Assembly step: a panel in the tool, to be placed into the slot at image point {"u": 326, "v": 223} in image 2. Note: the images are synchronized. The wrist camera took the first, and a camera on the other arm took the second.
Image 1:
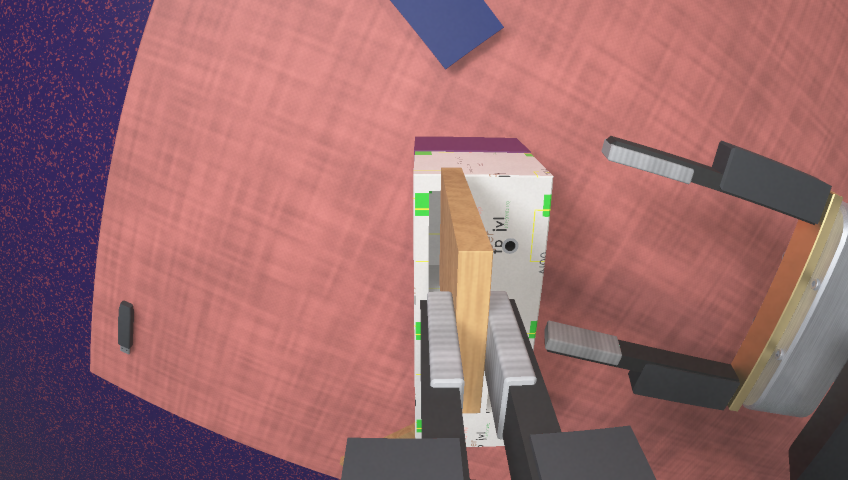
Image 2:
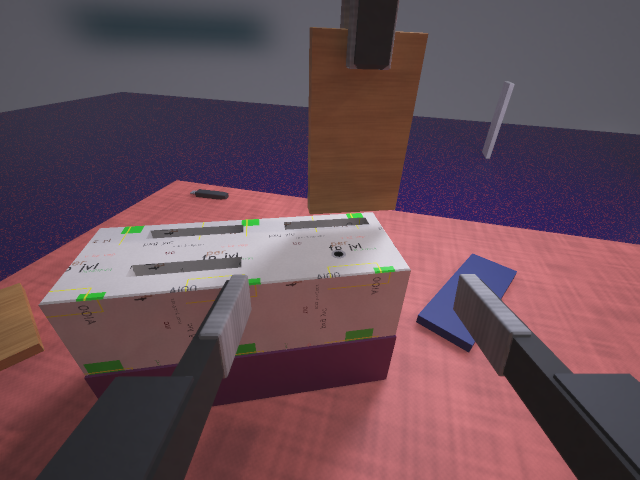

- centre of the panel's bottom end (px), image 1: (450, 226)
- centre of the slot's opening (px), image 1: (438, 245)
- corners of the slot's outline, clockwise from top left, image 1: (428, 190), (449, 191), (447, 296), (428, 296)
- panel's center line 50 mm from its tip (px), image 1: (462, 295)
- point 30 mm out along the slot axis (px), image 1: (441, 282)
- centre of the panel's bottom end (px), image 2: (351, 208)
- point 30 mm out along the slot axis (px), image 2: (329, 164)
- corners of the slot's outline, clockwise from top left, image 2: (283, 222), (365, 217), (369, 224), (285, 229)
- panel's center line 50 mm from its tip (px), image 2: (363, 94)
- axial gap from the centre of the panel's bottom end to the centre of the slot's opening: 9.1 mm
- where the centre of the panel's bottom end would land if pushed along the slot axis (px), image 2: (350, 225)
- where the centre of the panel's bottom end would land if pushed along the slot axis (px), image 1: (448, 217)
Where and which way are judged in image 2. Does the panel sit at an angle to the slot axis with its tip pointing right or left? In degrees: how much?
0°
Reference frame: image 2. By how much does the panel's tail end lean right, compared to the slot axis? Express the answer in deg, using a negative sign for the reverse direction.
0
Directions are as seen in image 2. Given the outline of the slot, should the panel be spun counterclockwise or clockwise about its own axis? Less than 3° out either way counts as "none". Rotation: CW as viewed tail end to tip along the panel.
none
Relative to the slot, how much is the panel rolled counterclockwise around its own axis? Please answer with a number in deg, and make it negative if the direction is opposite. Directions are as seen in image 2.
0
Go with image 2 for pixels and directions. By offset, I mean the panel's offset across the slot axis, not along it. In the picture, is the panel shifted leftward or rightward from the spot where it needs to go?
It's shifted rightward.
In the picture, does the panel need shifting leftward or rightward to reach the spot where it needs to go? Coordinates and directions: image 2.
It needs shifting leftward.
